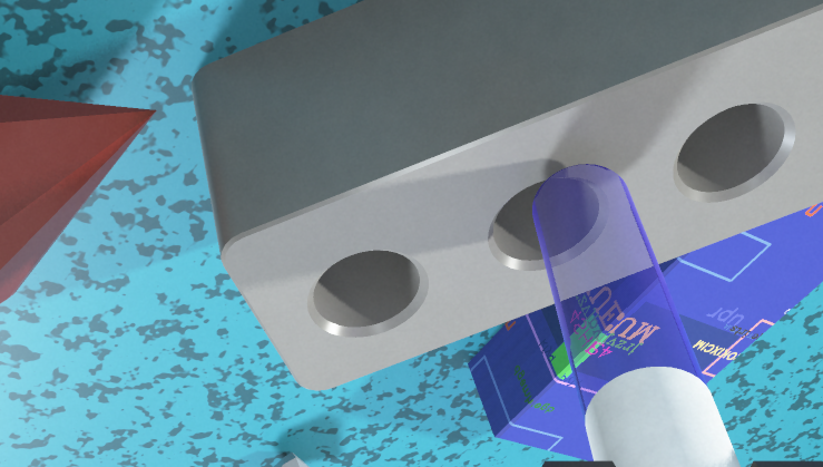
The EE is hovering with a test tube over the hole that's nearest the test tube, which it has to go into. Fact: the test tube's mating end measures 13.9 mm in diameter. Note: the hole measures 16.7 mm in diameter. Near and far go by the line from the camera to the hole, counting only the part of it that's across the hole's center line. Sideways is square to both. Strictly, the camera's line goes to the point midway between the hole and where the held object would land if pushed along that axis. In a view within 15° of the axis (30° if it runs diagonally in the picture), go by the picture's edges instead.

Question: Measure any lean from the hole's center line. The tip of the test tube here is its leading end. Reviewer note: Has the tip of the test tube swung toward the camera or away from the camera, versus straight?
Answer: The tip has swung 15° away from the camera.

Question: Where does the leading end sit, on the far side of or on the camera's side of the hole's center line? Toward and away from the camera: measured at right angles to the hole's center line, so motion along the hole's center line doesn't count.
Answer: Camera's side

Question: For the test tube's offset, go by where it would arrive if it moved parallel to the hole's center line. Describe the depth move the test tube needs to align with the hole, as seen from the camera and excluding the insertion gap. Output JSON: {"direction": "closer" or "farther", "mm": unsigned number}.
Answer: {"direction": "farther", "mm": 5.5}

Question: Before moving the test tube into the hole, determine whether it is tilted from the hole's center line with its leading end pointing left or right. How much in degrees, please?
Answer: Right, 6 deg

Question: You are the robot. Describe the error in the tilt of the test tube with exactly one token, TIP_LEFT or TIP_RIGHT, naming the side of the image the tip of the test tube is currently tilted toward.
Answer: TIP_RIGHT

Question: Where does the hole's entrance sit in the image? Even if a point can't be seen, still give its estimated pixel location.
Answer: [548, 225]

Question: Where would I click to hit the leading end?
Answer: [580, 202]

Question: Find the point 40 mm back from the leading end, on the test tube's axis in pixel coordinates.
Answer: [640, 388]

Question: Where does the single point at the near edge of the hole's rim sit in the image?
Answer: [530, 191]

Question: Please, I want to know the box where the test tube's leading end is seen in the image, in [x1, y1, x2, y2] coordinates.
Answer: [536, 164, 623, 239]

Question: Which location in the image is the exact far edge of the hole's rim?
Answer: [565, 257]

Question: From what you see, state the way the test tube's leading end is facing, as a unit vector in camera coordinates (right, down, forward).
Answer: [0.00, -0.55, 0.83]

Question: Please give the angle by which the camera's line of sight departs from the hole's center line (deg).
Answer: 48 deg

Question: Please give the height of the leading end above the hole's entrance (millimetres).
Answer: 3.7 mm

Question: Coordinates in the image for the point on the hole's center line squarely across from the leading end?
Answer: [556, 242]

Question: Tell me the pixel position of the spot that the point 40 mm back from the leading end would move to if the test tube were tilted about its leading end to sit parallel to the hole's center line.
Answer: [698, 426]

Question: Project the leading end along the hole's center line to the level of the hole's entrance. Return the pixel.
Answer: [571, 186]
